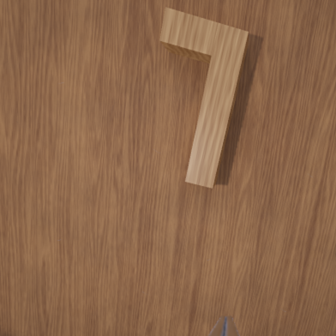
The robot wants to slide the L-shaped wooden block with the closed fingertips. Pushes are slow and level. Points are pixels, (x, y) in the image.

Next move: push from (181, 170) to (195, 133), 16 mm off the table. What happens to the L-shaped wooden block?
It slides along with almost no turn.

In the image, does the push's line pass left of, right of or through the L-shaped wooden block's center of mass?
Through it

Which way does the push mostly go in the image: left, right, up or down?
up
